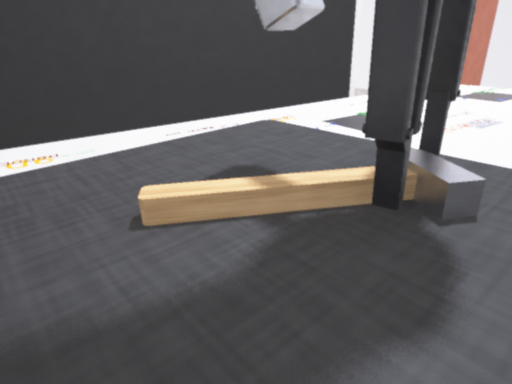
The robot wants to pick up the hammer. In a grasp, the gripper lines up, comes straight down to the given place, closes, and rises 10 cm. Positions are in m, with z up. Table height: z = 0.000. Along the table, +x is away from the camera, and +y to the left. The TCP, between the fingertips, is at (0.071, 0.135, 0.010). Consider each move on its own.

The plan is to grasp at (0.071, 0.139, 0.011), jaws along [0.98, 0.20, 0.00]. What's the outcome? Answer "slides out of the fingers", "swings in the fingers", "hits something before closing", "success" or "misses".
success

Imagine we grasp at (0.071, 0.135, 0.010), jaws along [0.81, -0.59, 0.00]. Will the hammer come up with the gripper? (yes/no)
yes

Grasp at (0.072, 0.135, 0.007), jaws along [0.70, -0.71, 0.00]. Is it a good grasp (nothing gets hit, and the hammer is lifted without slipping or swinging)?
Yes

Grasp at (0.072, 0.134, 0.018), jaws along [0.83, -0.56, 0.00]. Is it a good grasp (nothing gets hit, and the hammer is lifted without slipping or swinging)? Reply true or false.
true

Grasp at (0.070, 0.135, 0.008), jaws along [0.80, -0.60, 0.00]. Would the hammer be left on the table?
No.

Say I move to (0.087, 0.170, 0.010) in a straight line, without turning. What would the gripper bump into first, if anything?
The hammer
